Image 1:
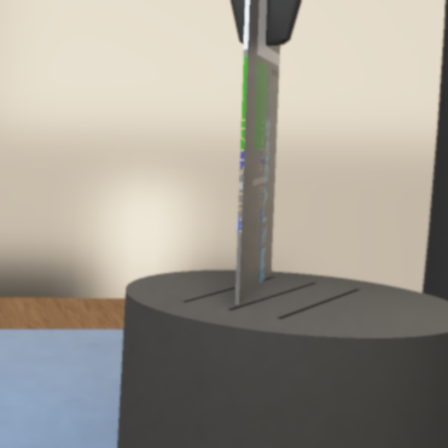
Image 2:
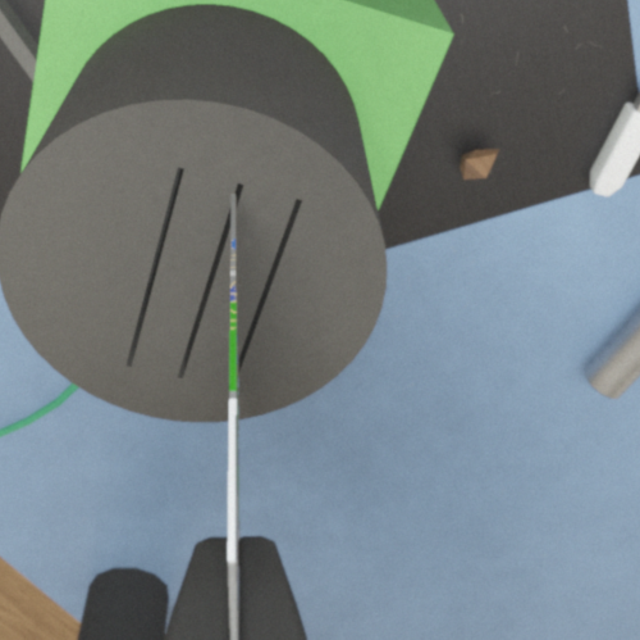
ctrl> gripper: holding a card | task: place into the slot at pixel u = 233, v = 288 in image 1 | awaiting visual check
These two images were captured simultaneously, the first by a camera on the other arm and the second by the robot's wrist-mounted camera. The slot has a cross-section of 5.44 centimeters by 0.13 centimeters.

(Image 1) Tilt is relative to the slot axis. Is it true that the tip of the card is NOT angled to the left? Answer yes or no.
yes
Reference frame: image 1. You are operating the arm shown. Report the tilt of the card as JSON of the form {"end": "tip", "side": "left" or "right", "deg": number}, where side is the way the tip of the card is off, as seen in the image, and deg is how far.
{"end": "tip", "side": "right", "deg": 3}
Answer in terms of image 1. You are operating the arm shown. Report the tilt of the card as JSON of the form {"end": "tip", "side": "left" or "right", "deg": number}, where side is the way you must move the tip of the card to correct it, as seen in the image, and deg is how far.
{"end": "tip", "side": "left", "deg": 3}
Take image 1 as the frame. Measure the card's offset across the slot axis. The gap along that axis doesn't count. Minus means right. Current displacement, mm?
-5.6 mm
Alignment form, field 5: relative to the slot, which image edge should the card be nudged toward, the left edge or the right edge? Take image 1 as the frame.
Left edge
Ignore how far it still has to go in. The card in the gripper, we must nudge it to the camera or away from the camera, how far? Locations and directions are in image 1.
Away from the camera, 1.9 mm.
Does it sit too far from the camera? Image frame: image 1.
No.
